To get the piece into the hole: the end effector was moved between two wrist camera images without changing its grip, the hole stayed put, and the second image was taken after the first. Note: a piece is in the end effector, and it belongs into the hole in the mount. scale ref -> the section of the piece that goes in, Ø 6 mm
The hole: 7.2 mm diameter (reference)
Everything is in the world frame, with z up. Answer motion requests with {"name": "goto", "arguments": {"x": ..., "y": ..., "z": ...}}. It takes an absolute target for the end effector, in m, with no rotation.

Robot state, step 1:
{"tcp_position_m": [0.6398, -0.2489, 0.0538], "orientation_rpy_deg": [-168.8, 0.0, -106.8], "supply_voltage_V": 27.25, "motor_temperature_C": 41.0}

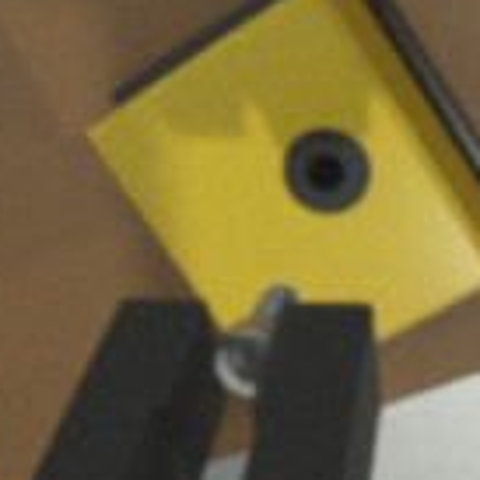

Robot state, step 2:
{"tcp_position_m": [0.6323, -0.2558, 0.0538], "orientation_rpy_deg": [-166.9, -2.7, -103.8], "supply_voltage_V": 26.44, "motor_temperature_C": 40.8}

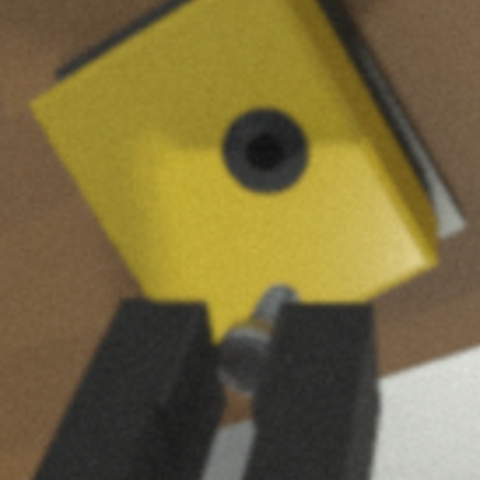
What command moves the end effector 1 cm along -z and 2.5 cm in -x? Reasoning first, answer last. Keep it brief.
Now at [0.6323, -0.2558, 0.0538]
Move by [-0.0250, 0.0000, -0.0100]
x: 0.6323 - 0.0250 = 0.6073
y: -0.2558 + 0.0000 = -0.2558
z: 0.0538 - 0.0100 = 0.0438
Answer: {"name": "goto", "arguments": {"x": 0.6073, "y": -0.2558, "z": 0.0438}}

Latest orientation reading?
[-166.9, -2.7, -103.8]
